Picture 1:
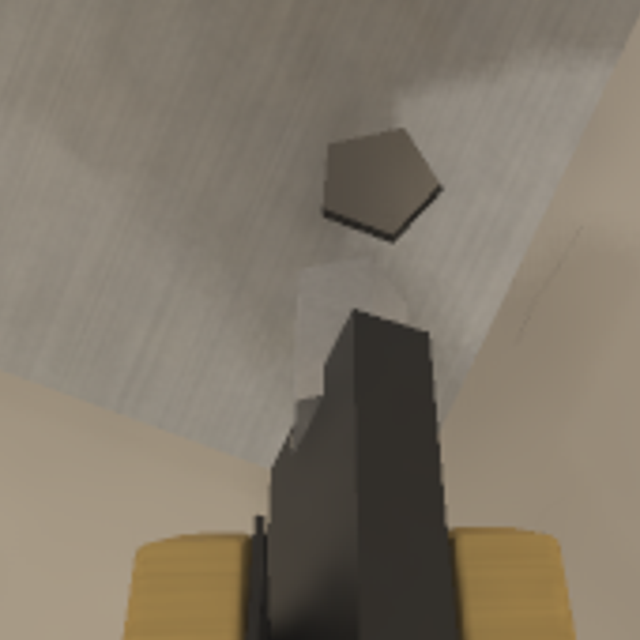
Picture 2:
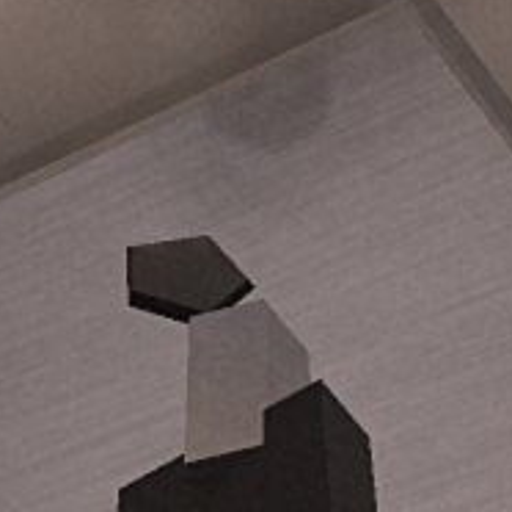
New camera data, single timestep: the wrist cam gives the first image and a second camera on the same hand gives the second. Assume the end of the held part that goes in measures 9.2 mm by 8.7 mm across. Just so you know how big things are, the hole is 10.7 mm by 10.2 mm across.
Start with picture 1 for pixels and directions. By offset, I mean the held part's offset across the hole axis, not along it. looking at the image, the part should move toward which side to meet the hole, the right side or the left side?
the right side
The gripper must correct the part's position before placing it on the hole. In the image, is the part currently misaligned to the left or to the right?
To the left
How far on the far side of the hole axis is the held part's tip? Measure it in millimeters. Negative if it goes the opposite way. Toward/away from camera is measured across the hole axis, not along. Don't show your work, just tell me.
5.6
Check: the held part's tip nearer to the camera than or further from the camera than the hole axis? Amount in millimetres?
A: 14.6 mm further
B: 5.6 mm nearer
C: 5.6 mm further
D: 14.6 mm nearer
C
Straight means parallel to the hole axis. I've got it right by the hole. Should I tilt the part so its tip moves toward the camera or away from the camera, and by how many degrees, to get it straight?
Tip away from the camera, 11°
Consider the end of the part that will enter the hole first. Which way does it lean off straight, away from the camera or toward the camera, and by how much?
Toward the camera, 11°
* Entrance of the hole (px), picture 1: [378, 184]
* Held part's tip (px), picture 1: [346, 298]
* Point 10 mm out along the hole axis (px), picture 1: [380, 240]
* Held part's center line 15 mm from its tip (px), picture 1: [349, 441]
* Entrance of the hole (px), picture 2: [184, 281]
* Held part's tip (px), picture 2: [242, 347]
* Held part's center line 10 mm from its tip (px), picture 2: [243, 449]
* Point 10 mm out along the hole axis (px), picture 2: [169, 386]
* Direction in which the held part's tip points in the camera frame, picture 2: [-0.02, -0.39, 0.92]
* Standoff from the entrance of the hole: 8.8 mm
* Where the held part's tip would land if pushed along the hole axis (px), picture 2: [252, 255]
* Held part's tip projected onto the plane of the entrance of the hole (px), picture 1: [347, 245]
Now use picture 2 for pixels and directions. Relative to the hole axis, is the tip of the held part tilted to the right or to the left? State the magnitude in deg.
4° left
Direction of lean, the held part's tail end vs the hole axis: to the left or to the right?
Right
